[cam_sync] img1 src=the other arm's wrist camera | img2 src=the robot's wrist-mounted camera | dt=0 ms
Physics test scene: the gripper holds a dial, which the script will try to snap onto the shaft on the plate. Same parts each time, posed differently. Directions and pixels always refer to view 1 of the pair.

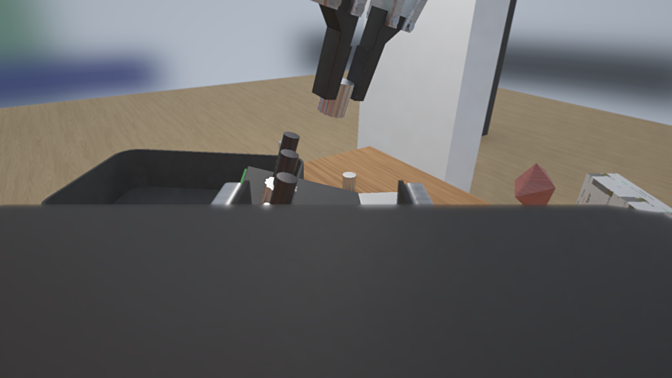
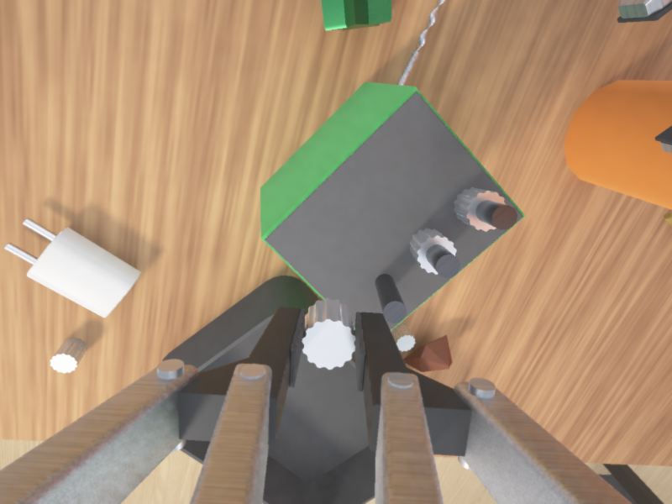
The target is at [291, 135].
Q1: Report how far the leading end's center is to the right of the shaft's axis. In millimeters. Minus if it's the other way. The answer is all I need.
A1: +16

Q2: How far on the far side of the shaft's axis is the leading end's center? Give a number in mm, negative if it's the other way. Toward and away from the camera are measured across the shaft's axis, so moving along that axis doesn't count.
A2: +16

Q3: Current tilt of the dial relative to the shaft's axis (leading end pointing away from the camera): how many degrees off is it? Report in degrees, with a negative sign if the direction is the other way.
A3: +2

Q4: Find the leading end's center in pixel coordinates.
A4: [331, 112]

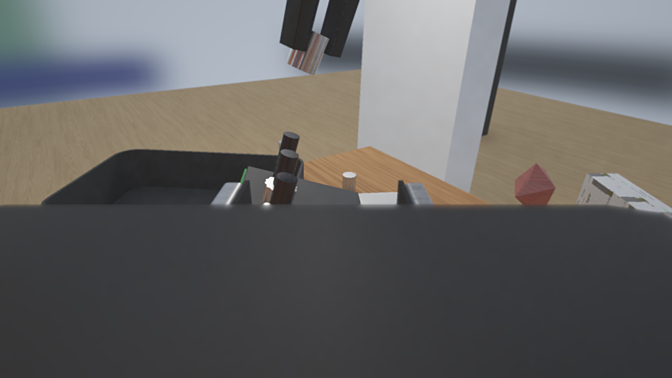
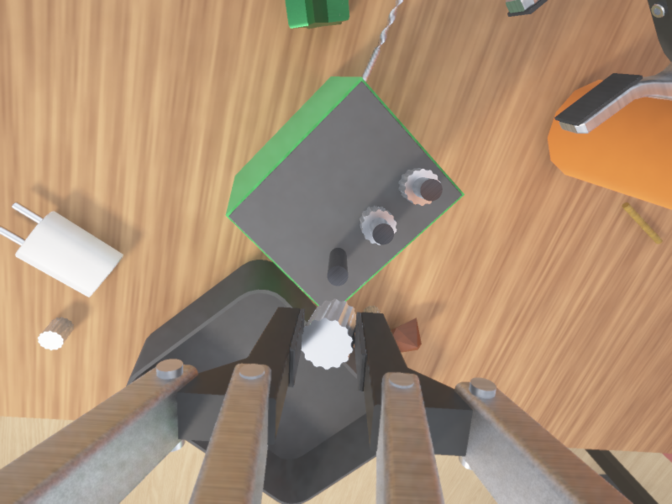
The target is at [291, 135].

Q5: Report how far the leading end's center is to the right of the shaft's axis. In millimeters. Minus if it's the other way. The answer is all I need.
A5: -4

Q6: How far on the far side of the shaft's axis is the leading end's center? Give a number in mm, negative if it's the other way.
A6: +4

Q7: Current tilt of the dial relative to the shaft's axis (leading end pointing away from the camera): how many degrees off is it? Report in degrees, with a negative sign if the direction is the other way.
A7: -5

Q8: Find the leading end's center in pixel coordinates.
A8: [300, 68]
